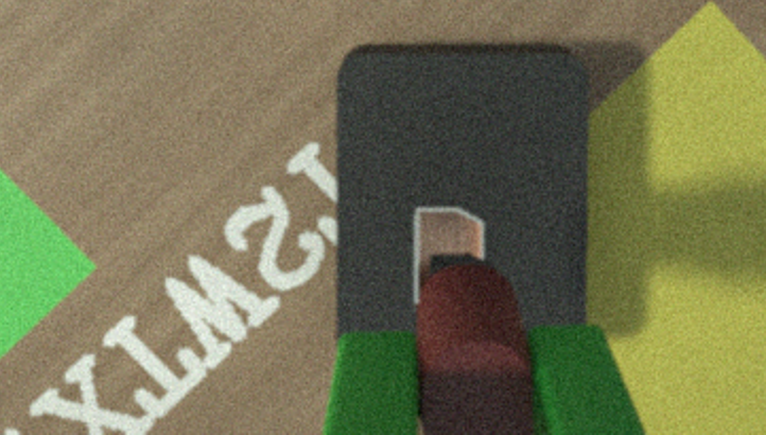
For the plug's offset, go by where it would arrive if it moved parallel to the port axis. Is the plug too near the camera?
Yes
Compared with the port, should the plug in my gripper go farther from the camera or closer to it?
It should go farther from the camera.
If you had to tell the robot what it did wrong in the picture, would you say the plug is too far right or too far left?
I'd say it's too far right.
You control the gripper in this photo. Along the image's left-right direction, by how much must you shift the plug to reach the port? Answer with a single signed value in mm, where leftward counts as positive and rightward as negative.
+1.7 mm
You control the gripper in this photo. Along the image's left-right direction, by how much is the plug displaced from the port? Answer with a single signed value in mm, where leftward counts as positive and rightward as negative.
-1.7 mm
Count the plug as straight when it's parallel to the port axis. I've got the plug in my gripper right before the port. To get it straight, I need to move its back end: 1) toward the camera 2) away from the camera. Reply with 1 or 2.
1
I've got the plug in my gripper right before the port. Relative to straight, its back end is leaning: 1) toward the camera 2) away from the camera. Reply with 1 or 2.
2
